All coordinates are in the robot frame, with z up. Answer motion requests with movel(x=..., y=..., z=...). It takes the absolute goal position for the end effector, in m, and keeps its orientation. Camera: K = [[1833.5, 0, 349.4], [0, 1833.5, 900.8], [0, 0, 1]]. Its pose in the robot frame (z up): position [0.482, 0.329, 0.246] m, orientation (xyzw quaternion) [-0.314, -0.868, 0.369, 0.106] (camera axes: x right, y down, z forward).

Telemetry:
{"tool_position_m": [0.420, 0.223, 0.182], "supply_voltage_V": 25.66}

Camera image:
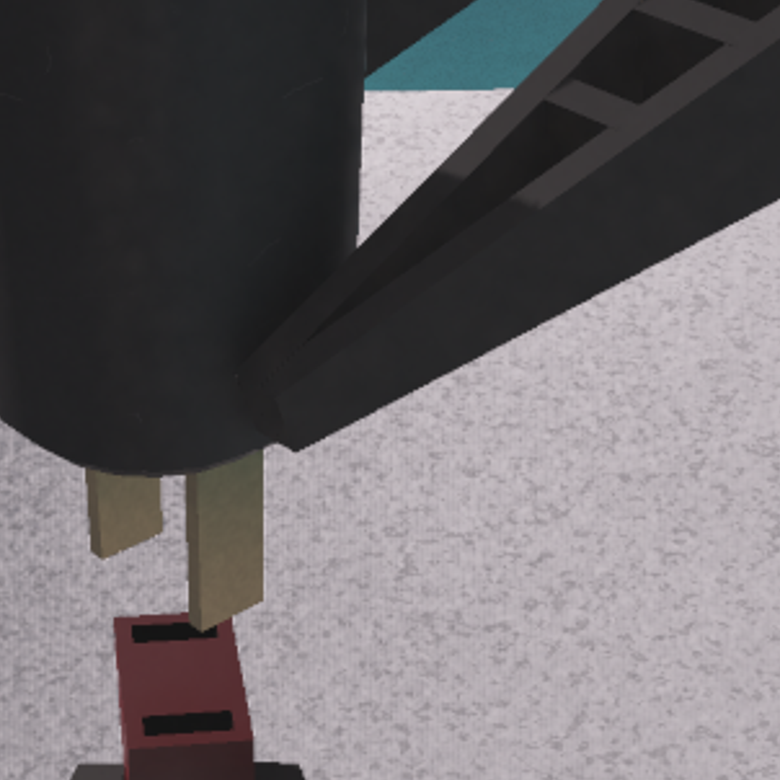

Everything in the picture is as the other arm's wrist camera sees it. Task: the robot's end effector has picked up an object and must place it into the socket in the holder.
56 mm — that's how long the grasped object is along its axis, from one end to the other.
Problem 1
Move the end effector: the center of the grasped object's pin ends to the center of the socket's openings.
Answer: movel(x=0.421, y=0.223, z=0.172)
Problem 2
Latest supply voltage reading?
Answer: 25.66 V
